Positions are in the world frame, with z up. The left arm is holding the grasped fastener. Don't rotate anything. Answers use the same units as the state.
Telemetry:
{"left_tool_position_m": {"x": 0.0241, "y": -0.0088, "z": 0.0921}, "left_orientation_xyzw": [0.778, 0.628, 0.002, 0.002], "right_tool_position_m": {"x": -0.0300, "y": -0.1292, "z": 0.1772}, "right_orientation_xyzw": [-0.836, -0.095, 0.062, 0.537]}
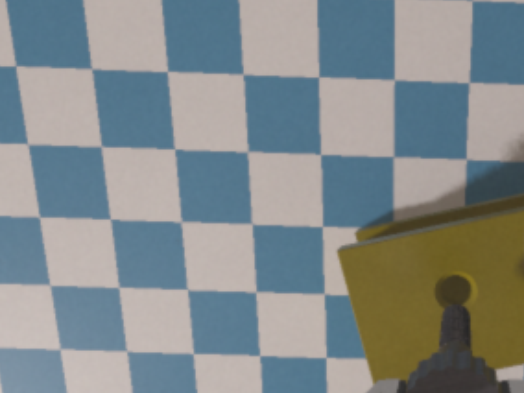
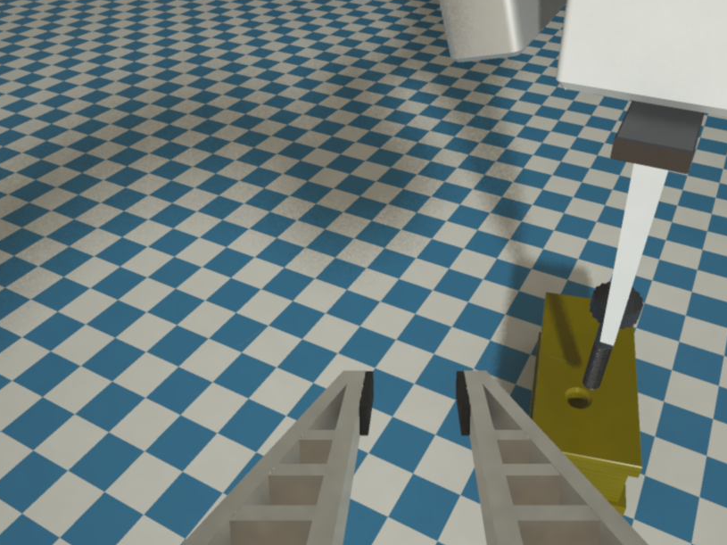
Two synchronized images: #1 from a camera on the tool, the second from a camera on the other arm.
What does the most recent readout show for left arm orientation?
[0.778, 0.628, 0.002, 0.002]
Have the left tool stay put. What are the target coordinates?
{"x": 0.0241, "y": -0.0088, "z": 0.0921}
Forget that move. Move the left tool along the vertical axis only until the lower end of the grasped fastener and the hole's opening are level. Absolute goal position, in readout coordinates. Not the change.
{"x": 0.0241, "y": -0.0088, "z": 0.0800}
